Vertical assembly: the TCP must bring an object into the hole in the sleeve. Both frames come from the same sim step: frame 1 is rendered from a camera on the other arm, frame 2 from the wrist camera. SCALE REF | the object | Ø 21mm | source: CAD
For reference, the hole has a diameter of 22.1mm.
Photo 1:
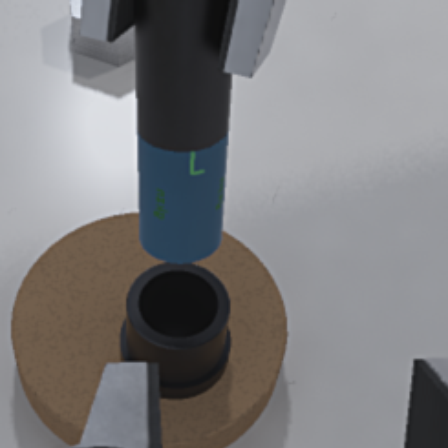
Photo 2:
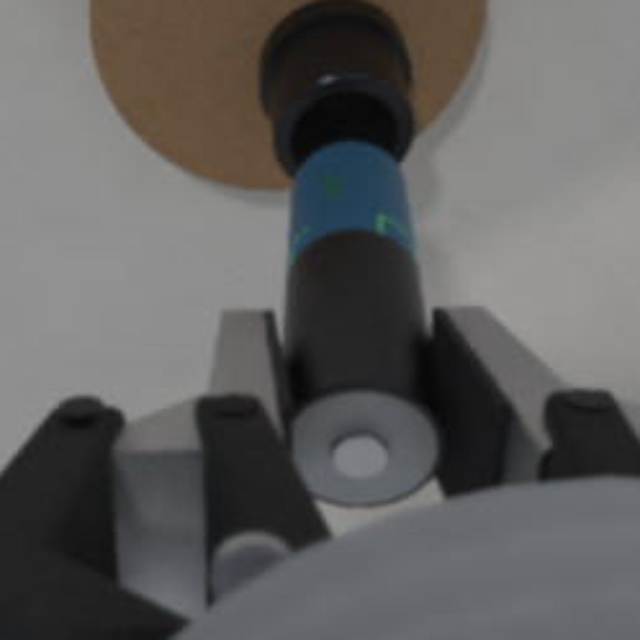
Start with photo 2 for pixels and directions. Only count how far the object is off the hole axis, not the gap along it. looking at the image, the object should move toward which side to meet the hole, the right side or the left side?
the right side

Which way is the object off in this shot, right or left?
It's off to the left.

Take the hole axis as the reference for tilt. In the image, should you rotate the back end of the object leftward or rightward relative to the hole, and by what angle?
Rightward, 3°

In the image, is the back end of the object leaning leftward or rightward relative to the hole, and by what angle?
Leftward, 3°

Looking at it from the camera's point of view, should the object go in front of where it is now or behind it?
behind

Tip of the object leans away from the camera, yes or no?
Yes

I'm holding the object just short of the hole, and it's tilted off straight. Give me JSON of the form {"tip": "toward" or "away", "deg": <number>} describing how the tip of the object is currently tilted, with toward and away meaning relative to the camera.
{"tip": "away", "deg": 13}
